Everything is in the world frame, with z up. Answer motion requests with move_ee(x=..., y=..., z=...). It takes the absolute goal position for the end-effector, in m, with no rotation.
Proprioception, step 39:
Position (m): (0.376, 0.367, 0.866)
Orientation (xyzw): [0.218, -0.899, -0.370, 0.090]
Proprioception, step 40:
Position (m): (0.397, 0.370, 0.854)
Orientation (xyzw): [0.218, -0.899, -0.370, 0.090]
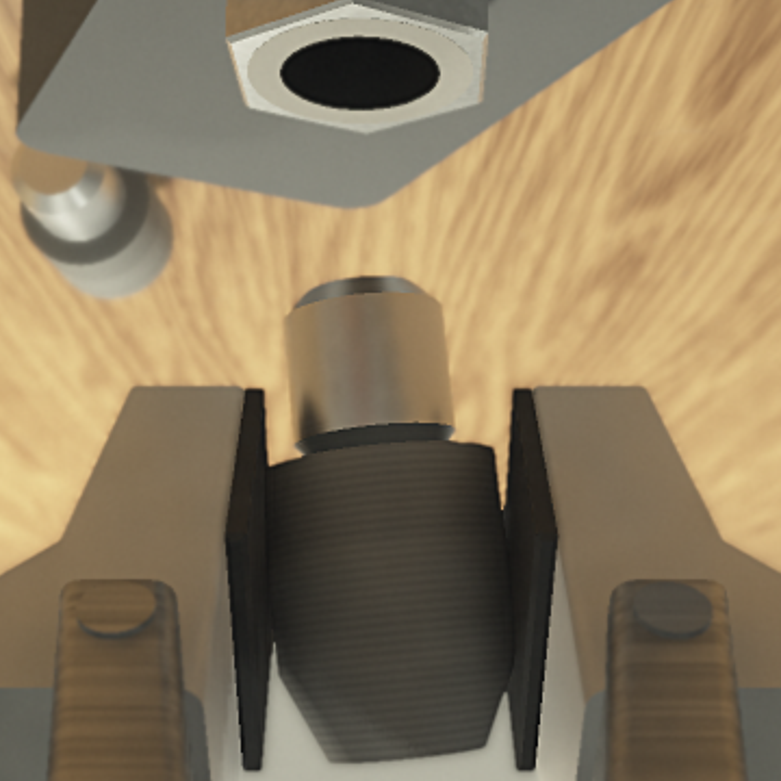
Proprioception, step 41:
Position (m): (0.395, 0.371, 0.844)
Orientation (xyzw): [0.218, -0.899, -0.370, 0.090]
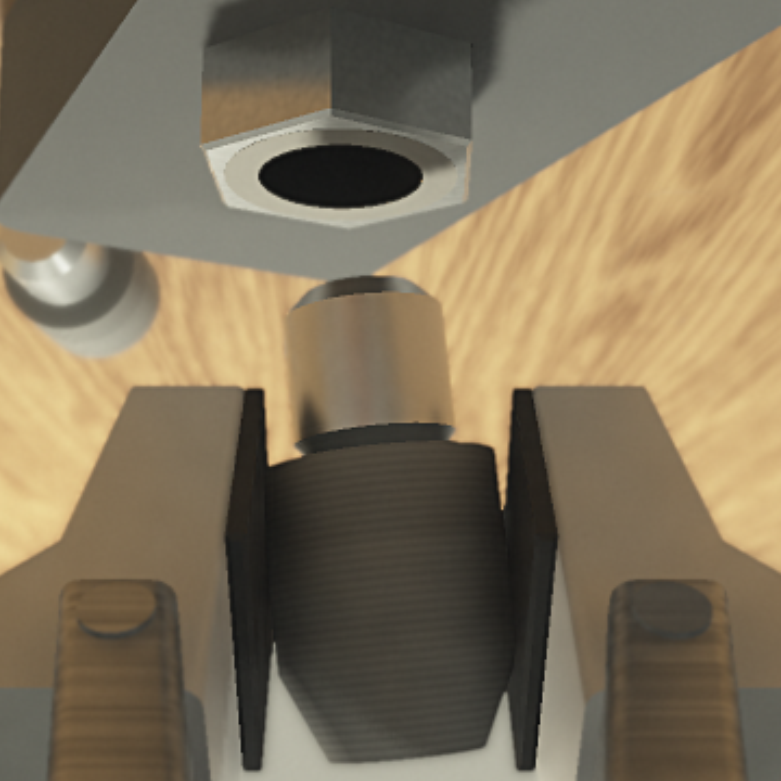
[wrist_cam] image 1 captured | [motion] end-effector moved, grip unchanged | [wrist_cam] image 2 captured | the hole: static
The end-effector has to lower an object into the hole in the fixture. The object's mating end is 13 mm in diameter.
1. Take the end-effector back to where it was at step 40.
move_ee(x=0.397, y=0.370, z=0.854)
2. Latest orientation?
[0.218, -0.899, -0.370, 0.090]
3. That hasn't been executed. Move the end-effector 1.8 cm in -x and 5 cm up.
move_ee(x=0.377, y=0.371, z=0.894)
